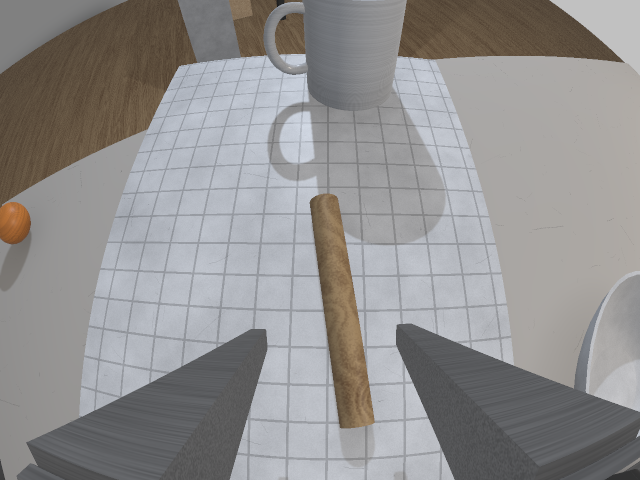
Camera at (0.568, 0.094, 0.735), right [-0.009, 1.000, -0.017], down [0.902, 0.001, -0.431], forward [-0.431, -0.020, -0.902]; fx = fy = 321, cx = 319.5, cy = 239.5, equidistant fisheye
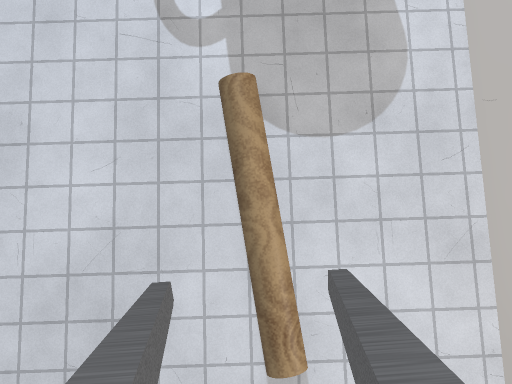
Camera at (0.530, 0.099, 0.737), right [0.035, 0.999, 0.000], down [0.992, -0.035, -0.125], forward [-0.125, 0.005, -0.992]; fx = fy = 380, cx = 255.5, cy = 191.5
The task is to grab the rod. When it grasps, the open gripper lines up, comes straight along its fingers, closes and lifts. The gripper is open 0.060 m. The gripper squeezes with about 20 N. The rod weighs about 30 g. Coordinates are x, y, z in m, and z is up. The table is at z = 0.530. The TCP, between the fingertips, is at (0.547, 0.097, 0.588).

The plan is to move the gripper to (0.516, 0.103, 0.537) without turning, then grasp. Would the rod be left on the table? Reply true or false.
false
